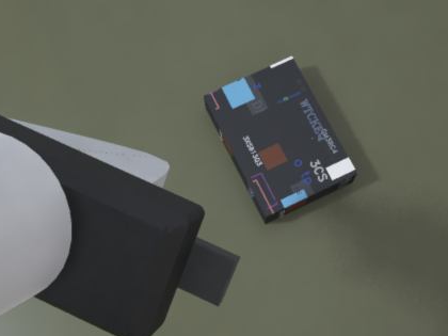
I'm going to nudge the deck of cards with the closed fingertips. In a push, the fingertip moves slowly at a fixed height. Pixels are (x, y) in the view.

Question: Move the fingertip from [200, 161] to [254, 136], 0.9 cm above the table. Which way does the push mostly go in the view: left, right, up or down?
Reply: right

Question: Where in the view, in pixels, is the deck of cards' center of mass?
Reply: [278, 139]

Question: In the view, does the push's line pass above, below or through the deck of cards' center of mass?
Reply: Above it

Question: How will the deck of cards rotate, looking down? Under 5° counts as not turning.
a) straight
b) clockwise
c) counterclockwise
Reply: b
